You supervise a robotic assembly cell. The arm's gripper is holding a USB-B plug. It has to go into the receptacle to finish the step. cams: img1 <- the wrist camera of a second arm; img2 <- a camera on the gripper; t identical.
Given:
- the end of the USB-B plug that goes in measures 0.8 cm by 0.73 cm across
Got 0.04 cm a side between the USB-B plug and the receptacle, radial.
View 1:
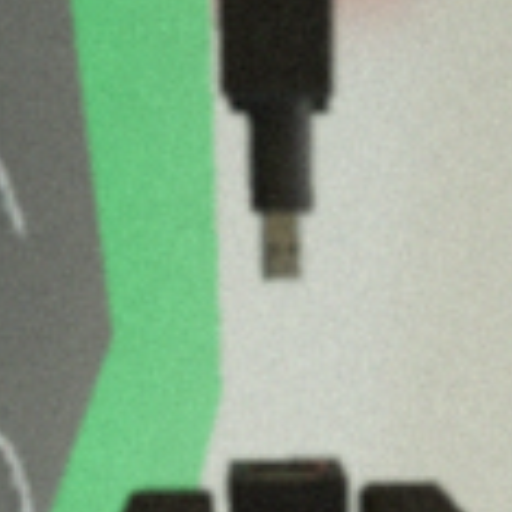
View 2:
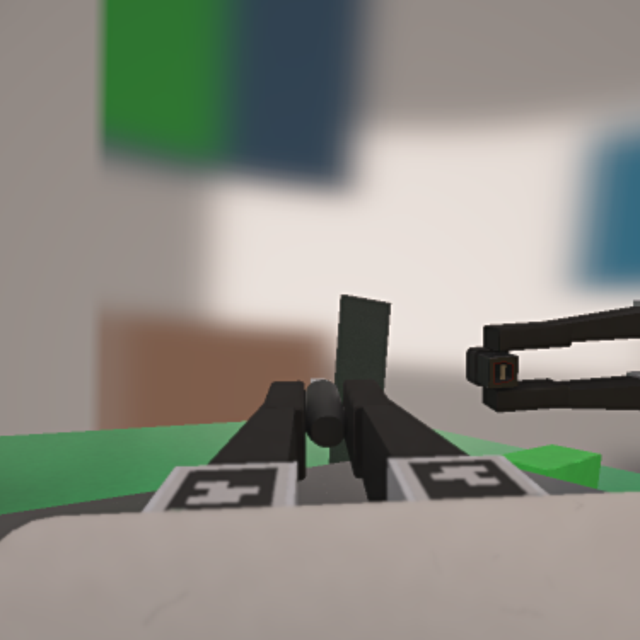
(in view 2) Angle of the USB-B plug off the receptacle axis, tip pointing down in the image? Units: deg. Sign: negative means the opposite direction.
0
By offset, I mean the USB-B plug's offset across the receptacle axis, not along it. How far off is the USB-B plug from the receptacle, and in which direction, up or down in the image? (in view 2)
1.7 mm down
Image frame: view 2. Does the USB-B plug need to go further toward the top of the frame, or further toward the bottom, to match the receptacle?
Further toward the top
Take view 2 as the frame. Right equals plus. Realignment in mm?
80.7 mm
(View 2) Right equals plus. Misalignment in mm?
-80.7 mm
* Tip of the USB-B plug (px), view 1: [283, 281]
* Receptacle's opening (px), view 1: [285, 467]
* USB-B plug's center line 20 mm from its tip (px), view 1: [280, 167]
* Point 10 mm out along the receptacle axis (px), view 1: [283, 383]
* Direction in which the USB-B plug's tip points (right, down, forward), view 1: [0.02, 0.97, 0.24]
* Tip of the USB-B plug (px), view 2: [320, 388]
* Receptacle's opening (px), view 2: [503, 372]
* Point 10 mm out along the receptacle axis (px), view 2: [514, 376]
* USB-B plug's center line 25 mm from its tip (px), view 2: [323, 404]
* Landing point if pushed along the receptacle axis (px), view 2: [319, 378]
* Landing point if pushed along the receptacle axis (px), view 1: [286, 386]
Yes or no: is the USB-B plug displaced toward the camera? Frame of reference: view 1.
No
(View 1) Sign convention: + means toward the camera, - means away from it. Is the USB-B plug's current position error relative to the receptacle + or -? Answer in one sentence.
The error is -.
